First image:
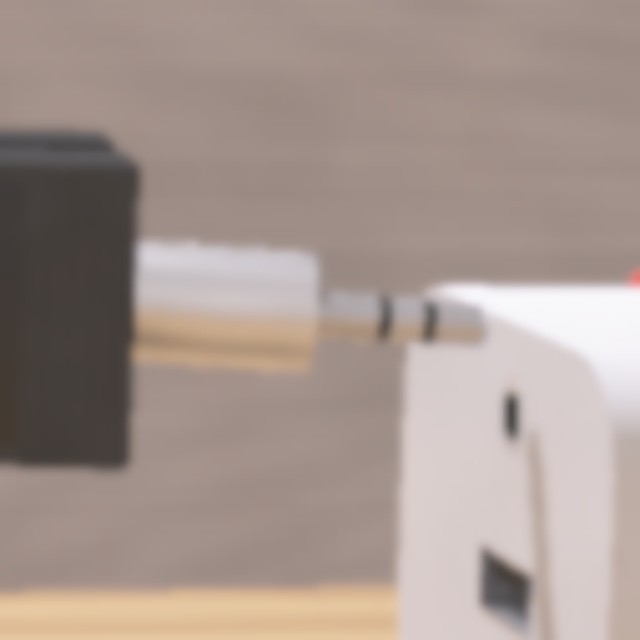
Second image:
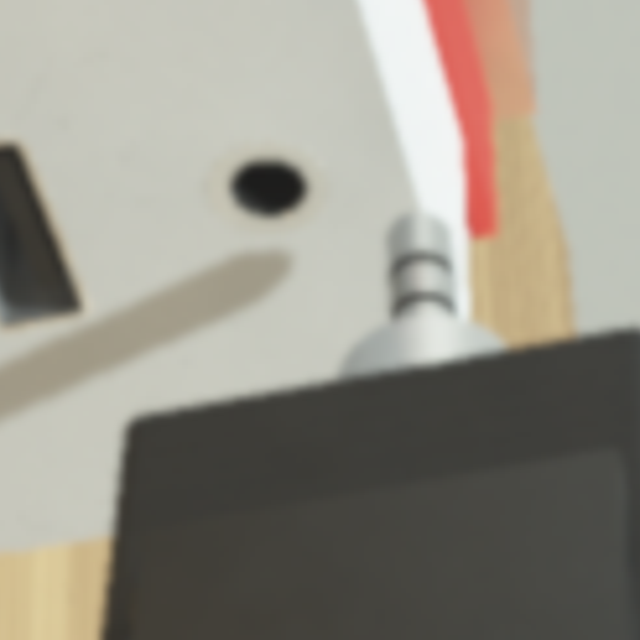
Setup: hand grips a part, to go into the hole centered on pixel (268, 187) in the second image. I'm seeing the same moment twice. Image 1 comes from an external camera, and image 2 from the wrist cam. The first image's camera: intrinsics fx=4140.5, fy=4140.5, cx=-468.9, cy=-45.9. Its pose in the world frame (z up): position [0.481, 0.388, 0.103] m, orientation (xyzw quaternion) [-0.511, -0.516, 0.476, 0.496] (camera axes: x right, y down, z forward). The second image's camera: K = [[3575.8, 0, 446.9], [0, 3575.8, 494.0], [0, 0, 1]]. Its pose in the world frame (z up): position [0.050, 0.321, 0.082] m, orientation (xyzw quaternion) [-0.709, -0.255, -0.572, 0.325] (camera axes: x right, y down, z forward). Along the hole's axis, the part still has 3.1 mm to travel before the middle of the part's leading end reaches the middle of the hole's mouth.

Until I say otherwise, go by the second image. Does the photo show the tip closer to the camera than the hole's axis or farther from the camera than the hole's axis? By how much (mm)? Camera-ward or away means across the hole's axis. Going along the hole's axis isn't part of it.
0.5 mm farther
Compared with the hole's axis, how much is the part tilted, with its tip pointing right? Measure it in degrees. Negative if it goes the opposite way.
-1
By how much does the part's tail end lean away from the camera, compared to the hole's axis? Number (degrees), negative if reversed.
-8
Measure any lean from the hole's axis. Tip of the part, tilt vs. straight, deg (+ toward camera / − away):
-8°
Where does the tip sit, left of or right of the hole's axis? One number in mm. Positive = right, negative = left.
+7.8
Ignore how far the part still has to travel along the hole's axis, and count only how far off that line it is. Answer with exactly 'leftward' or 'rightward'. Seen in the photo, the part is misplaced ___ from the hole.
rightward
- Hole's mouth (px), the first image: (512, 415)
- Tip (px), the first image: (486, 326)
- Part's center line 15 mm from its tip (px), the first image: (295, 312)
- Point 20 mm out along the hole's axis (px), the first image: (265, 413)
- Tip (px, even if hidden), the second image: (419, 233)
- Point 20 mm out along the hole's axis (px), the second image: (264, 457)
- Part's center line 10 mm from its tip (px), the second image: (425, 345)
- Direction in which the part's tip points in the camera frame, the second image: [-0.04, -0.61, 0.79]
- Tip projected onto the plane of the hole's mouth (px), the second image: (417, 194)
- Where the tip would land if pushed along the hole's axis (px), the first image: (525, 326)
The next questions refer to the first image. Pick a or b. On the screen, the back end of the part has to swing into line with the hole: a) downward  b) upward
a
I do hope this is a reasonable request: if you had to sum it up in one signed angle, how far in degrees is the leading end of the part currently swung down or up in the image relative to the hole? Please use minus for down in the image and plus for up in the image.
-4°
